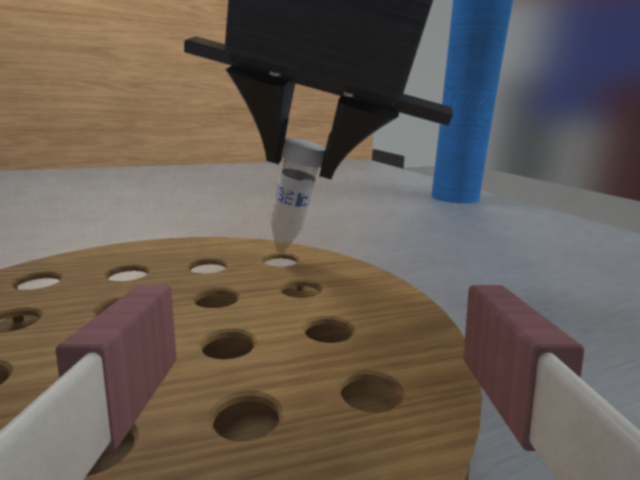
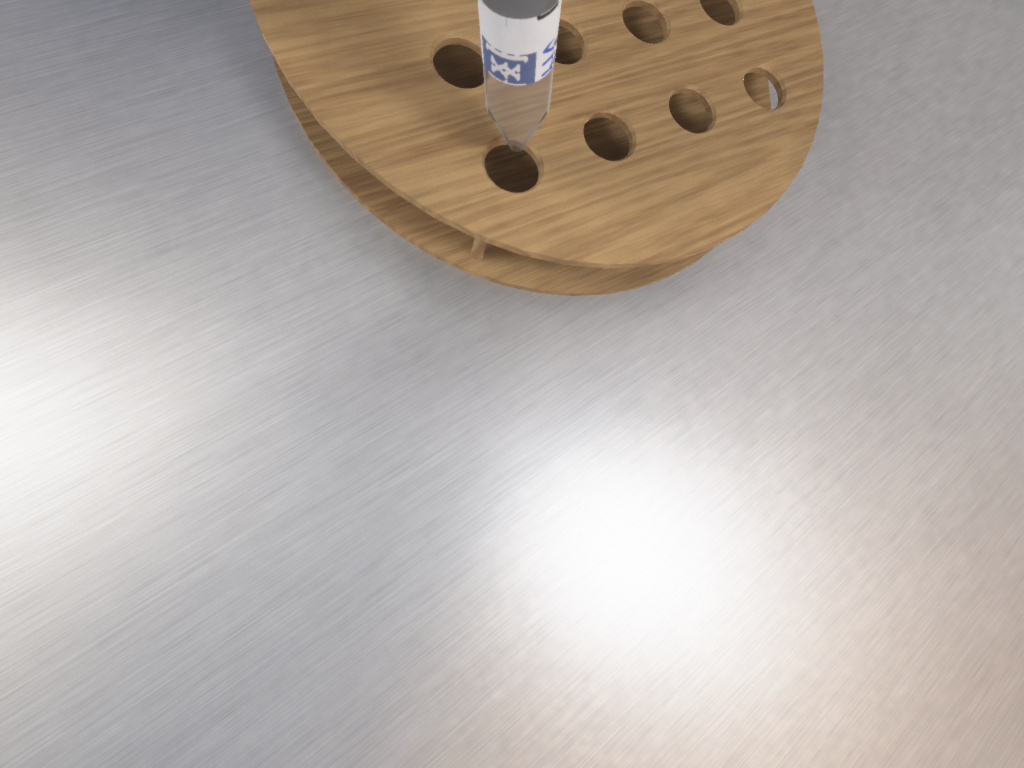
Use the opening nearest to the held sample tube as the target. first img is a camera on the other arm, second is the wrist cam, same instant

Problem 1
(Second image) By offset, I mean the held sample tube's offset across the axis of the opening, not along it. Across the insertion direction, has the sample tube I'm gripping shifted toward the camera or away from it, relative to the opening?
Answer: It has shifted away from the camera.
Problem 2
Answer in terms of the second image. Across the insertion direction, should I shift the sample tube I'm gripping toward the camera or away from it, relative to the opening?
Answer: I should shift it toward the camera.
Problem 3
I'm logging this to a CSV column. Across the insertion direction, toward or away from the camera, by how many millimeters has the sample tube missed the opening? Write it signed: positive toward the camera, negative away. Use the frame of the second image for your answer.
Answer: -2
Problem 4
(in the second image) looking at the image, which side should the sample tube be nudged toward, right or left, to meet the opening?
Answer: right
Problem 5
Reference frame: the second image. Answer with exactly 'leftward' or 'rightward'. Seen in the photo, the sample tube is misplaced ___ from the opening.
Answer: leftward
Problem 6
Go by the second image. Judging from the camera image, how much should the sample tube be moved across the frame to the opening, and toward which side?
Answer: 1 mm toward the right
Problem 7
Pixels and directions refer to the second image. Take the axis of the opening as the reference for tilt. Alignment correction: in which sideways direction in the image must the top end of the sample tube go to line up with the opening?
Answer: Right
